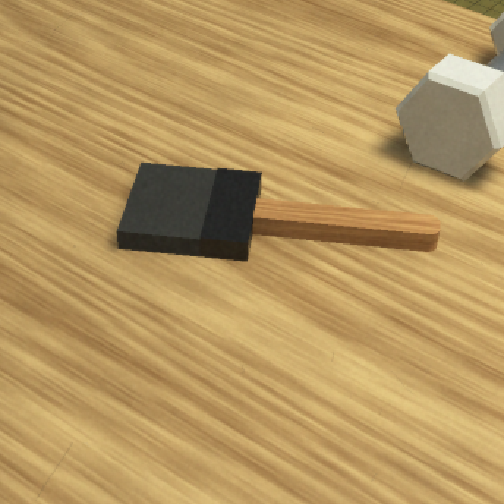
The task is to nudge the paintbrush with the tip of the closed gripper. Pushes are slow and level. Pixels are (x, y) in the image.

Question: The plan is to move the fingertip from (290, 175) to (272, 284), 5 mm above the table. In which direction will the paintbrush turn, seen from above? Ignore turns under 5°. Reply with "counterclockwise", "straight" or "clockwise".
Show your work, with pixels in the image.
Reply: In the image, it goes mostly down.
The center of mass is at (243, 214).
The push's line passes right of the center of mass.
Pushing down, right of the center of mass, turns it clockwise.
Answer: clockwise
